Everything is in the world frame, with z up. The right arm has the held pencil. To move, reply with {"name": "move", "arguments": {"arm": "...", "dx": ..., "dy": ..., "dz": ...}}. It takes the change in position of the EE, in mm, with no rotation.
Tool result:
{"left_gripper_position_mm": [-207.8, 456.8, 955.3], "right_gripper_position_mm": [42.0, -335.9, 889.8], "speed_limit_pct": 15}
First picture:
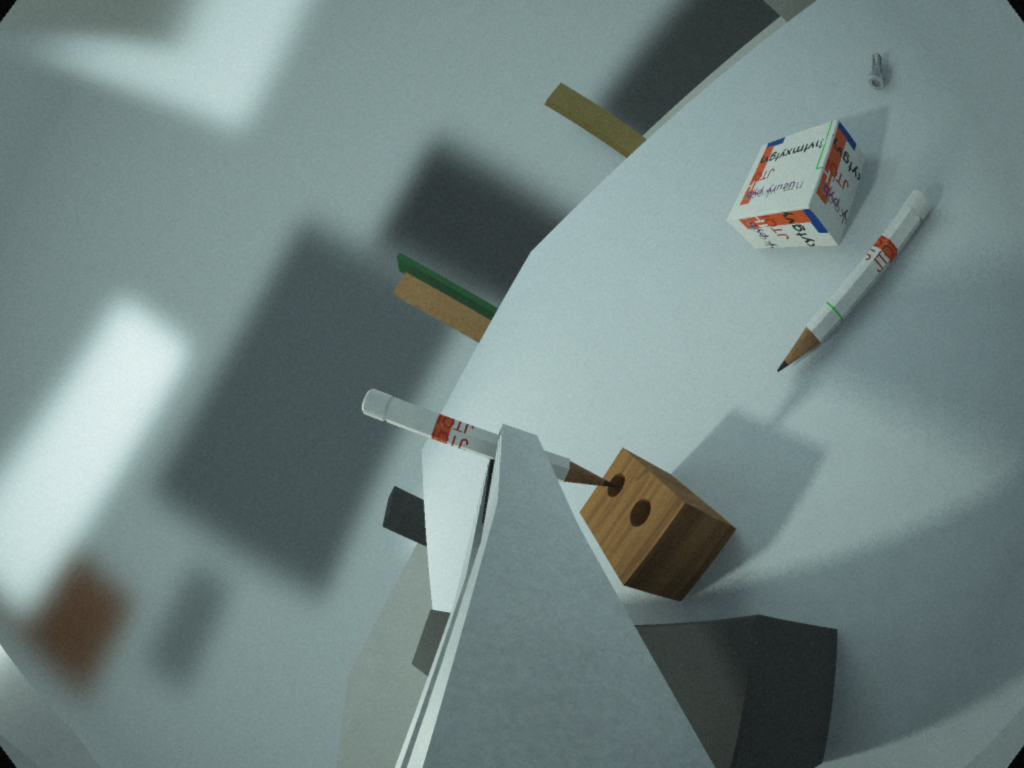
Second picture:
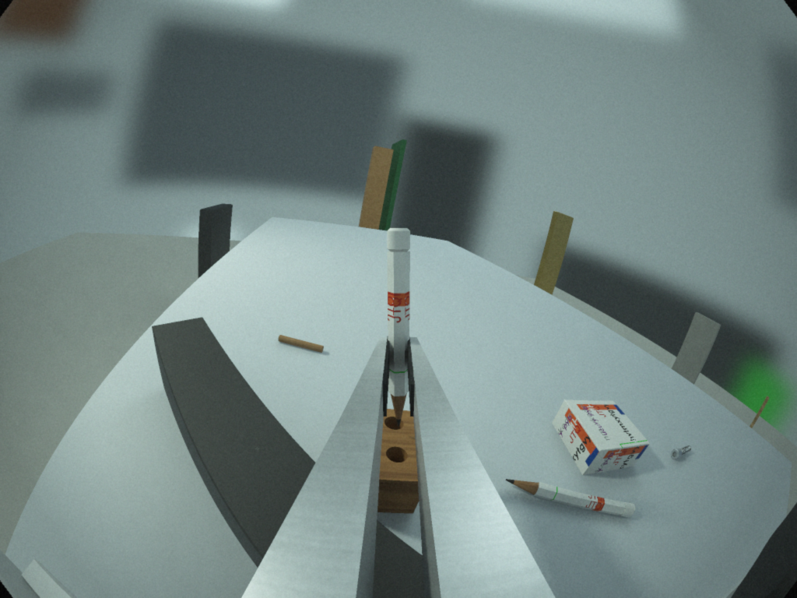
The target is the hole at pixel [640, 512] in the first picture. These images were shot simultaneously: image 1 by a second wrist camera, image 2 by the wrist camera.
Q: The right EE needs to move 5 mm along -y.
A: {"name": "move", "arguments": {"arm": "right", "dx": 0.0, "dy": -5.0, "dz": 0.0}}
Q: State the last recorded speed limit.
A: 15%
